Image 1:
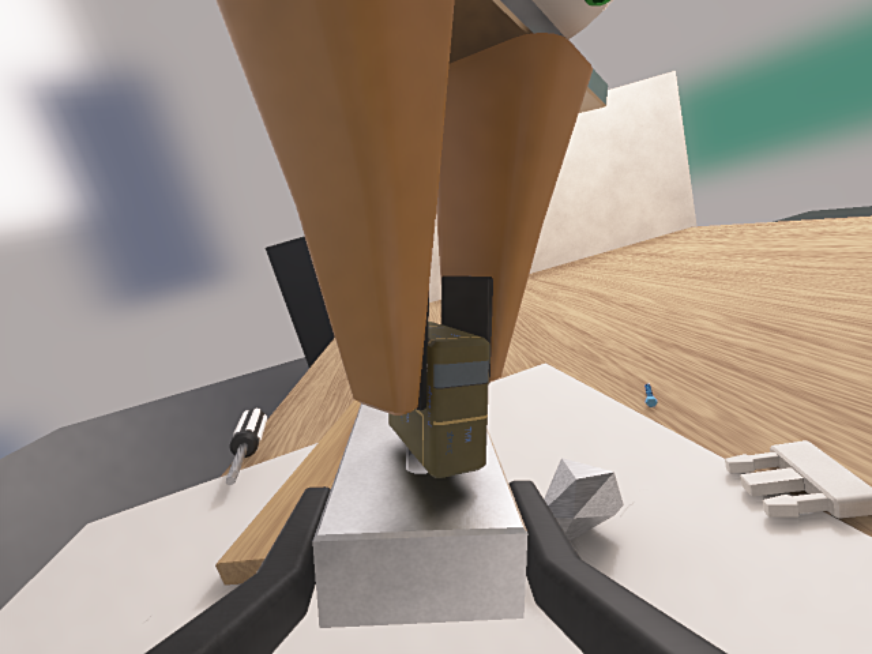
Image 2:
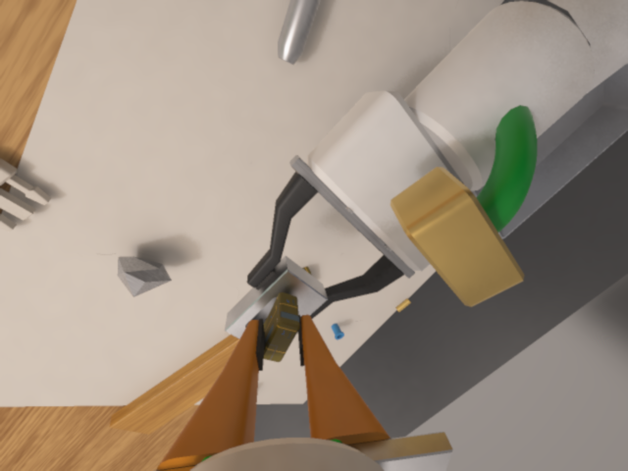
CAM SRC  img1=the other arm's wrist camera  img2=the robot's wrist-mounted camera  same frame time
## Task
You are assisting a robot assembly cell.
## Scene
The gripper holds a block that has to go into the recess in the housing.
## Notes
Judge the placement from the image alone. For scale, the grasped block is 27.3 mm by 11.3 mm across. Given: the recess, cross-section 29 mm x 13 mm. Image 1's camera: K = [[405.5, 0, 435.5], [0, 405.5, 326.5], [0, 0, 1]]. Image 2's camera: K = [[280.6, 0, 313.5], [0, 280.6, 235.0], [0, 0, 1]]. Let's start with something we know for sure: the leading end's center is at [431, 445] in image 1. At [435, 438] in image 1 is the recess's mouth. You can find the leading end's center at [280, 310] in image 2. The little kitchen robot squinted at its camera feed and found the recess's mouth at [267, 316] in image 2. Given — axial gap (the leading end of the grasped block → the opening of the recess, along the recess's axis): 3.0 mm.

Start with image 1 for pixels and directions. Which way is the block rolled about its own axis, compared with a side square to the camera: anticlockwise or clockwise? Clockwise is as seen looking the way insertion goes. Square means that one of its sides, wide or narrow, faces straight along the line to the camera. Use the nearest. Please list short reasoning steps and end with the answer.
Across its leading end, its midline runs from [410, 449] to [452, 442]
Square to the camera, that would run from [409, 445] to [454, 446]
So it's rolled about 23° anticlockwise
=> Anticlockwise
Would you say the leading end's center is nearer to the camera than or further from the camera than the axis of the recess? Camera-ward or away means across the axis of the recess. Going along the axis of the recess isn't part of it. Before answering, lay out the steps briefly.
Image 1: leading end at [431, 445], recess at [435, 438]
Image 2: leading end at [280, 310], recess at [267, 316]
Let g be the gap along the axis, d the offset away from image 1's camera, and s the offset to the right in image 1
s ≈ -0.7 mm
In image 1 it looks -1.6 mm out along the axis: 0.89 g + 0.45 d = -1.6
In image 2 it looks 7.1 mm across the axis (right is positive): -0.7 d - 0.71 s = 7.1
Solving: g = 3.0 mm, d = -9.4 mm
=> Nearer
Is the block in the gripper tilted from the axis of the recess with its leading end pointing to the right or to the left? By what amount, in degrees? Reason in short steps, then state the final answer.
Leading end at [431, 445]
20 mm back along its center line: [433, 350]
If it were straight, that would be at [431, 352]
The difference has a component of 2.2 px to the right
At about 5.05 px/mm, that's 2.2 / 5.05 = 0.4 mm
Its back end leans asin(0.4 / 20) = 1° that way, so its leading end points to the left
=> 1° left
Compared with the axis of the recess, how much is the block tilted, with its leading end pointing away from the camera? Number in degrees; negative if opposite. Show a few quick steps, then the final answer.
Leading end at [431, 445]
20 mm back along its center line: [433, 350]
If it were straight, that would be at [431, 352]
The difference has a component of 1.7 px further from the camera
At about 1.31 px/mm, that's 1.7 / 1.31 = 1.3 mm
Its back end leans asin(1.3 / 20) = 4° that way, so its leading end points nearer to the camera
=> -4
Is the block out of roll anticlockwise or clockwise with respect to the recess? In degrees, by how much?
21° anticlockwise
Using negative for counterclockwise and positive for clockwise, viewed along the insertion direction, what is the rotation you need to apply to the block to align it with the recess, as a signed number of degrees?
+21°
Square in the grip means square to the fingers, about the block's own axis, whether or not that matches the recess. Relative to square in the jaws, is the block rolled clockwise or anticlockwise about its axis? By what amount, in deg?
27° clockwise
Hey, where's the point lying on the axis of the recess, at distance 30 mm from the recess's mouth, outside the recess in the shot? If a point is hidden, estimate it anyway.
[434, 309]
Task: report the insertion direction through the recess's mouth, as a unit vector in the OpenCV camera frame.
[0.01, 0.98, 0.20]
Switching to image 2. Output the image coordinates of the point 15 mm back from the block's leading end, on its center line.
[280, 330]
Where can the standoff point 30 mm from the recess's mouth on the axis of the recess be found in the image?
[268, 357]
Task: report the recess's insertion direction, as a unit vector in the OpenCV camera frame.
[-0.16, -0.42, 0.89]
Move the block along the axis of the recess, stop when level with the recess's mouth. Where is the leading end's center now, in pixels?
[279, 307]
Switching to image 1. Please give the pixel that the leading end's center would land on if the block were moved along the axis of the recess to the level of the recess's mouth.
[432, 459]
